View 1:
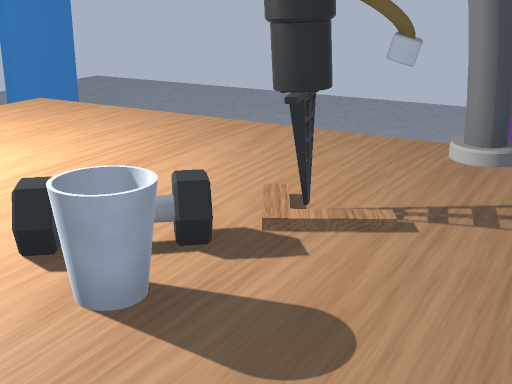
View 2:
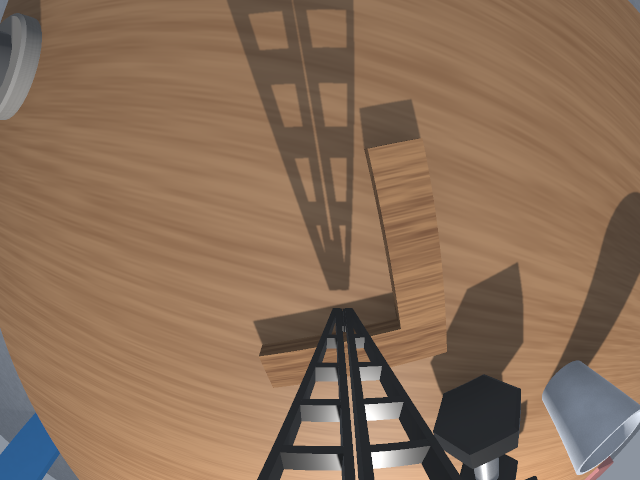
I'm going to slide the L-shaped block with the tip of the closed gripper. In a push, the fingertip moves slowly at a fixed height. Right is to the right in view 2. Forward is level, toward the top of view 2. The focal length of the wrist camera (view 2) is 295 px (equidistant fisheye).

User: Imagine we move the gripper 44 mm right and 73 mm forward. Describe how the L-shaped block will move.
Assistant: It slides, and turns clockwise by about 20° (seen from above).
